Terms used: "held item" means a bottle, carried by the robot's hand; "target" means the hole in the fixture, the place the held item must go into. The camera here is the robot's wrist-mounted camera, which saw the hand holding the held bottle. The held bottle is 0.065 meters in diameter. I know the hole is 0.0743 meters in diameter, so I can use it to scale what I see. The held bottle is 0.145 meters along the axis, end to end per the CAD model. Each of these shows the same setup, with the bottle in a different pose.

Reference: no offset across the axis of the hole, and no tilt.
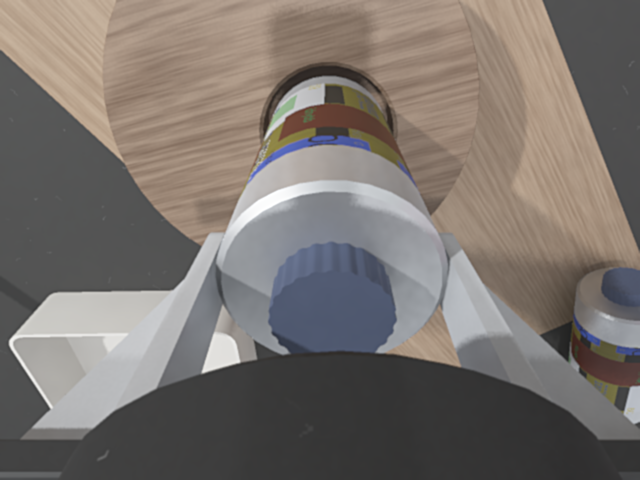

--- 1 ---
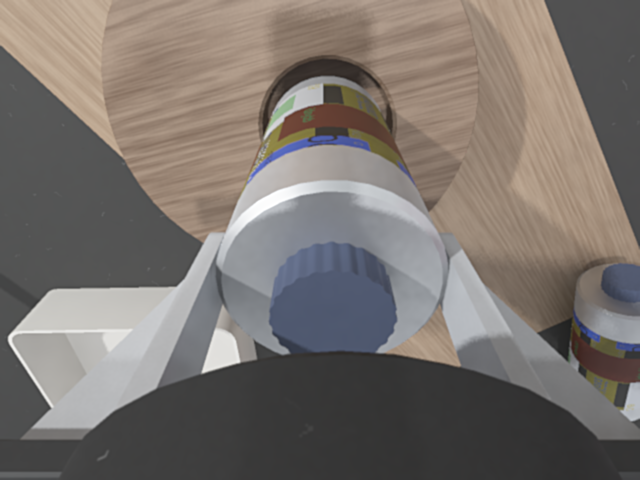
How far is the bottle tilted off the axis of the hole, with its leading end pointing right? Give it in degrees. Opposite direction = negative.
0
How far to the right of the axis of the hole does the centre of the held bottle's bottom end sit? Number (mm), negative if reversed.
0
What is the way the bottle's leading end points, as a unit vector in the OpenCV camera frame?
[-0.01, -0.54, 0.84]
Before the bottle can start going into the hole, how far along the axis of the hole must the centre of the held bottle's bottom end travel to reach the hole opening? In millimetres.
2 mm

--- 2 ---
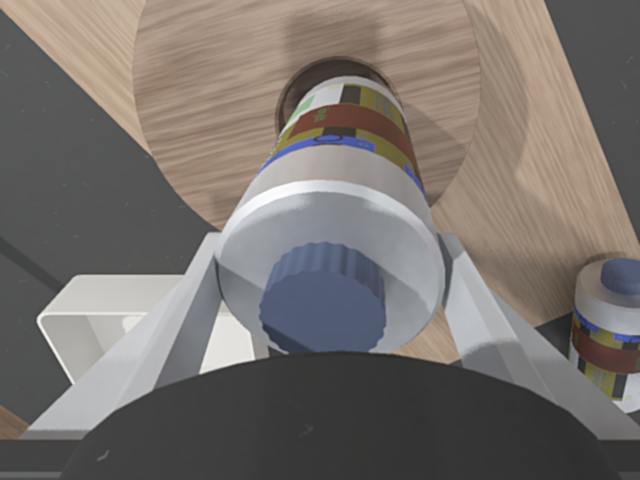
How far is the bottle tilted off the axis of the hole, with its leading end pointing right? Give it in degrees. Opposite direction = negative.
4
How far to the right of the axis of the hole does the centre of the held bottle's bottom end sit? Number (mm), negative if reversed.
5
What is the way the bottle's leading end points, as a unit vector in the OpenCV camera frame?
[0.10, -0.54, 0.84]
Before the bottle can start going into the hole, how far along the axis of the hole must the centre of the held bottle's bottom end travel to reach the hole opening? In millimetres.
19 mm

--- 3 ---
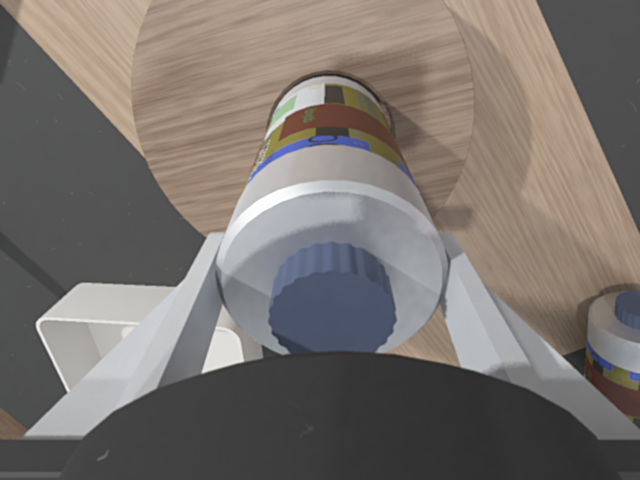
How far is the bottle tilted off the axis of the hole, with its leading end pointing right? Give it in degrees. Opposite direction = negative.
-7
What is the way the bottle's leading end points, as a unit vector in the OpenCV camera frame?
[0.00, -0.54, 0.84]
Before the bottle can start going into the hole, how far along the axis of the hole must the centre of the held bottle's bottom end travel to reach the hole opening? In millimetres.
13 mm
